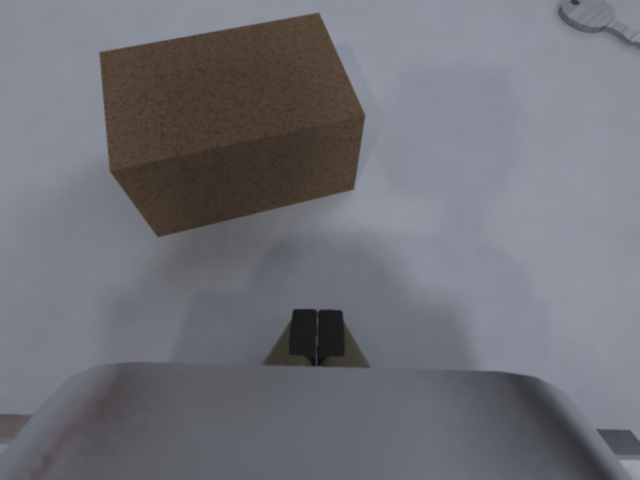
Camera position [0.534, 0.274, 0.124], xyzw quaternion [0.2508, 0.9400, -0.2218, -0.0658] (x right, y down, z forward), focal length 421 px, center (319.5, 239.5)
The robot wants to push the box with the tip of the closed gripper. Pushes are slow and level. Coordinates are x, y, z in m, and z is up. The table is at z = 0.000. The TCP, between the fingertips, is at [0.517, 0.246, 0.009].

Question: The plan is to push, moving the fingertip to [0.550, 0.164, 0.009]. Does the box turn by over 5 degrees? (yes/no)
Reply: yes

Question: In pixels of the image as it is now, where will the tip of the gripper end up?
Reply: [112, 159]

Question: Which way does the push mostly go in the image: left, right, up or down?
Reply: left

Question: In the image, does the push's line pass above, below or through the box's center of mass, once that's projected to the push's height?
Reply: Below it

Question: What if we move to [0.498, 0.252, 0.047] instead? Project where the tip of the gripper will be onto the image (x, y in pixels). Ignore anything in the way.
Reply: [415, 245]

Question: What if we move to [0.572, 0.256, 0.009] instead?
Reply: [139, 465]

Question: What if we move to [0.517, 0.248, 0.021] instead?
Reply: [321, 313]
